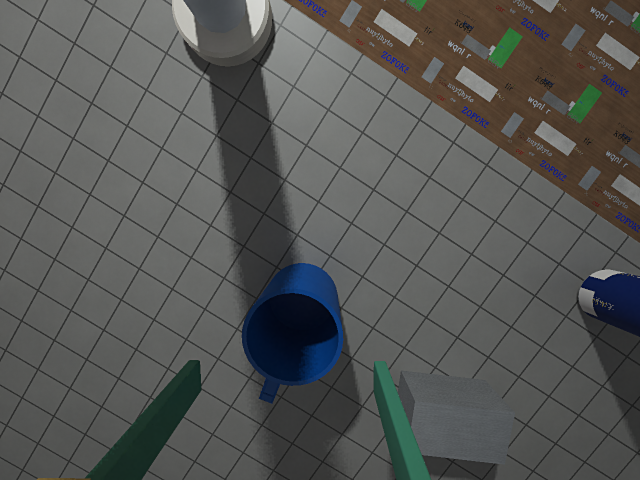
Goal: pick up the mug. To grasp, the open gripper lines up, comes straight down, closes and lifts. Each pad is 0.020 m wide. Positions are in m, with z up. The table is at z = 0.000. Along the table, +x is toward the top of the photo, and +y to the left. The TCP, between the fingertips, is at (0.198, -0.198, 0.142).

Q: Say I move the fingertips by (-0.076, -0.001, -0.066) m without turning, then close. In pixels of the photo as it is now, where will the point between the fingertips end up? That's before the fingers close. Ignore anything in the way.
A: (299, 415)

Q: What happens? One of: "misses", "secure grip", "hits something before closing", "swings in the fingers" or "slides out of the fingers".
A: misses

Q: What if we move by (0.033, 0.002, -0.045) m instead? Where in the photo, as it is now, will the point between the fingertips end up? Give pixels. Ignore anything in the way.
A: (292, 299)

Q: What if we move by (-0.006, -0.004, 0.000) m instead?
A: (293, 385)
